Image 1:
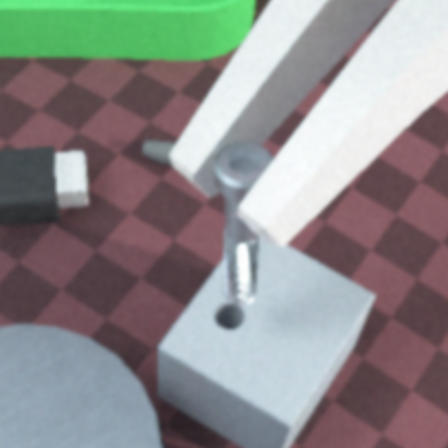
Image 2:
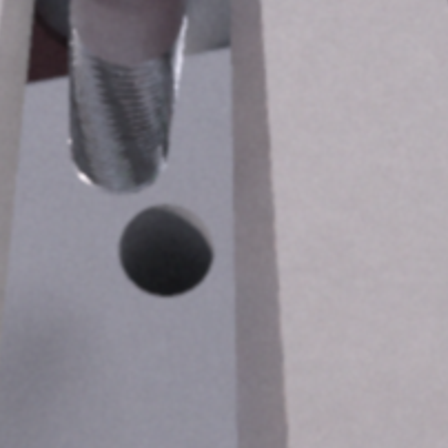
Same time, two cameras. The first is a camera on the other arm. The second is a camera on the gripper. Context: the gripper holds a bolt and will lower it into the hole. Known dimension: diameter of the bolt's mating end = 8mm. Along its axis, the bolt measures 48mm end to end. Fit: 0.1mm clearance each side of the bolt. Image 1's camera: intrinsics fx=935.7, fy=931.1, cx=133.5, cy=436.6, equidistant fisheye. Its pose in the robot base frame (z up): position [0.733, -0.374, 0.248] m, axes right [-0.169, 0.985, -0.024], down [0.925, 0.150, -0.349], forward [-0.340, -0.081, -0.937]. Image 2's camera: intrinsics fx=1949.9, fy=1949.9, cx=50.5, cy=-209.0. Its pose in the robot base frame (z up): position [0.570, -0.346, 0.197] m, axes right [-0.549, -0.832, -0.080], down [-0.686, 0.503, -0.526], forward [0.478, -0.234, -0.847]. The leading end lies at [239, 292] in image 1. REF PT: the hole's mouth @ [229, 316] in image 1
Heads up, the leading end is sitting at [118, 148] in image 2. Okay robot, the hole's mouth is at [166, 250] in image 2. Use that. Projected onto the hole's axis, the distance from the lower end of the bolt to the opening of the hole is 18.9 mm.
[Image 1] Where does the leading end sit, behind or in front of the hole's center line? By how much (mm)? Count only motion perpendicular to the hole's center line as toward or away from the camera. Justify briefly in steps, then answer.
Image 1: leading end at [239, 292], hole at [229, 316]
Image 2: leading end at [118, 148], hole at [166, 250]
Let g be the gap along the axis, d the offset away from image 1's camera, and s the offset to the right in image 1
s ≈ 1.6 mm
In image 1 it looks 6.0 mm out along the axis: 0.47 g + 0.88 d - 0.01 s = 6.0
In image 2 it looks 8.0 mm out along the axis: 0.32 g - 0.82 d - 0.47 s = 8.0
Solving: g = 18.9 mm, d = -3.3 mm
Answer: in front, 3.3 mm
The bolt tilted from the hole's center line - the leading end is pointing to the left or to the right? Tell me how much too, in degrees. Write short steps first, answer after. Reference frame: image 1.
Leading end at [239, 292]
30 mm back along its center line: [242, 217]
If it were straight, that would be at [249, 224]
The difference has a component of 8.0 px to the left
At about 4.7 px/mm, that's 8.0 / 4.7 = 1.7 mm
Its top leans asin(1.7 / 30) = 3° that way, so its leading end points to the right
Answer: right, 3°
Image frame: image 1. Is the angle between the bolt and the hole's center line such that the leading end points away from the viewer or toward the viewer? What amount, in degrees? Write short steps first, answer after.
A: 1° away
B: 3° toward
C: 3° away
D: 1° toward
If it were straight, the bolt would be seen about 30° from end-on
It's seen about 33° from end-on
Its top leans 33 - 30 = 3° away from the viewer, so its leading end points toward the viewer
Answer: B
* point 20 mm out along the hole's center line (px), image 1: [234, 277]
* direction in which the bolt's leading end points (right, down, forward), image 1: [0.07, 0.40, 0.91]
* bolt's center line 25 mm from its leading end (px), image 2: [127, 15]
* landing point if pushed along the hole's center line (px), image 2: [129, 229]
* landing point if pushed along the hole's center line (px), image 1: [233, 328]
